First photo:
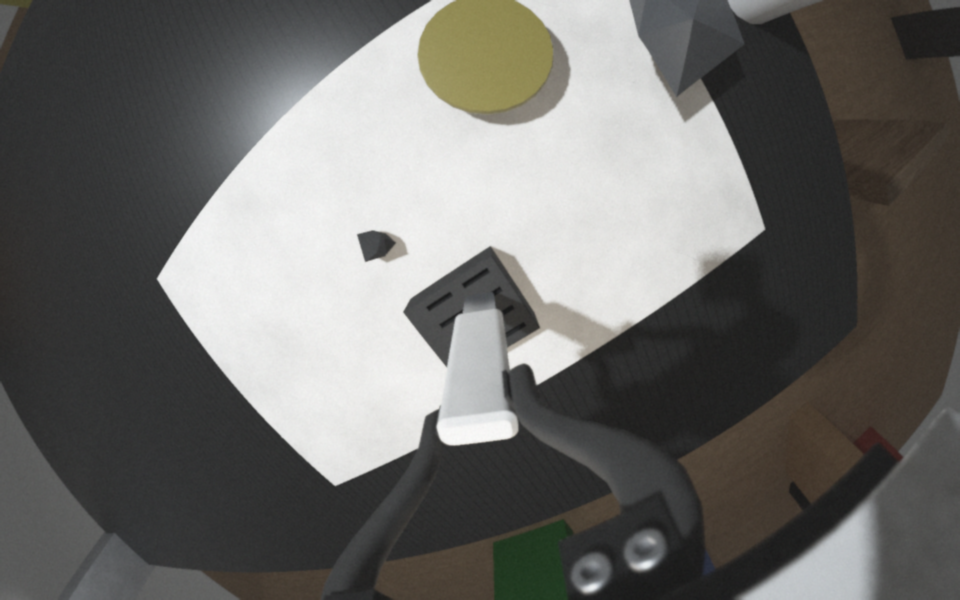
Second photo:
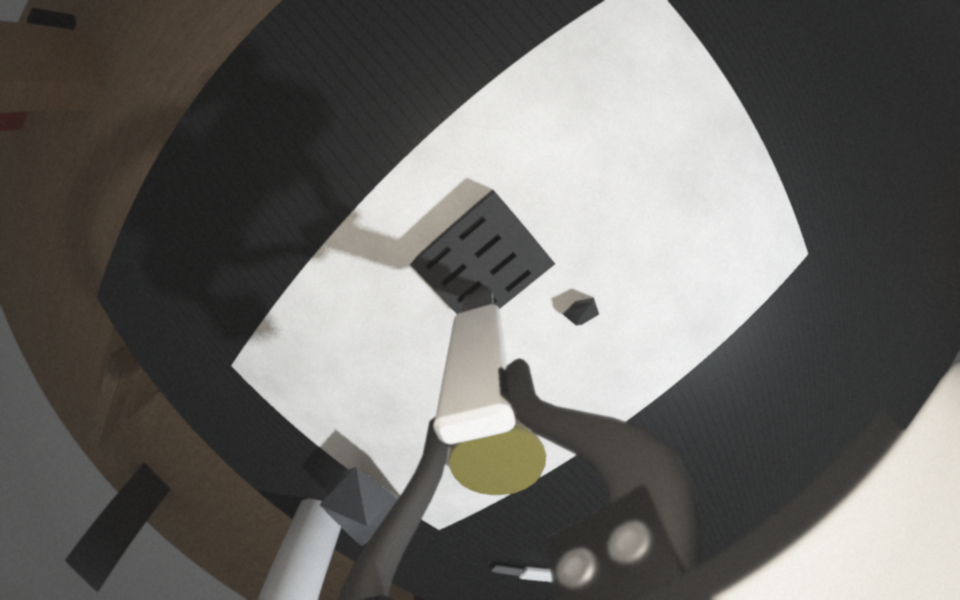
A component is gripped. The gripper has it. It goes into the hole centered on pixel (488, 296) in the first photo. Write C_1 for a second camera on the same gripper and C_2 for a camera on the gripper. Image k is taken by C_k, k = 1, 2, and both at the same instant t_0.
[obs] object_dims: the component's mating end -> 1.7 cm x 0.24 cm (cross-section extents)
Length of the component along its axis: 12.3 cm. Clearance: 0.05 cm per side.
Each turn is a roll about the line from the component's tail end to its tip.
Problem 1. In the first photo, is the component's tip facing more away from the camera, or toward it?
away
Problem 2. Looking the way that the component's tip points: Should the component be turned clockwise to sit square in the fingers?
no
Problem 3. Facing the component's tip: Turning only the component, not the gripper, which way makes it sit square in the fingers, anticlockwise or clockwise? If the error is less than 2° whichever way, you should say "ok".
clockwise
